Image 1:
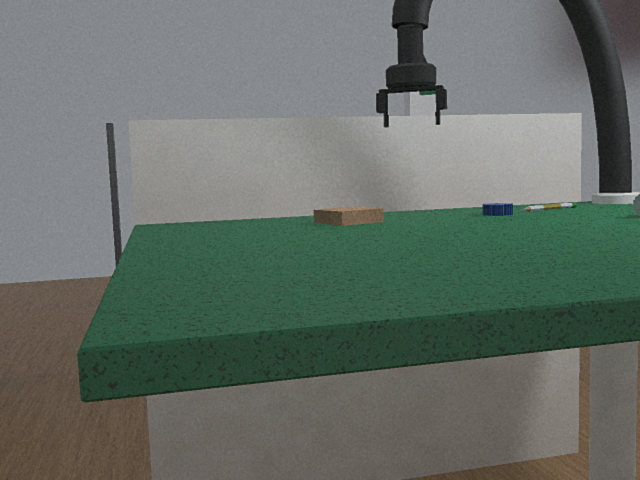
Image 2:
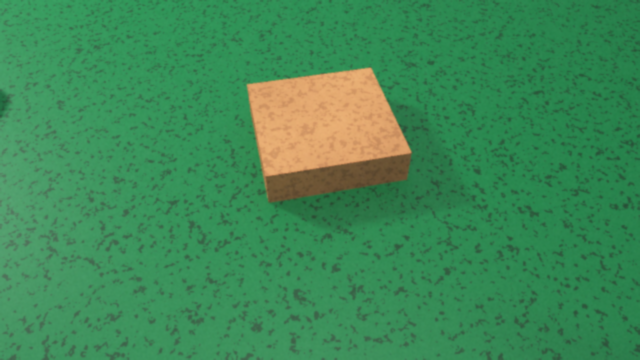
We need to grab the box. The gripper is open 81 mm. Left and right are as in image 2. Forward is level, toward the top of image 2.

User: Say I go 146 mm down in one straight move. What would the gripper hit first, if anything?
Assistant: Nothing
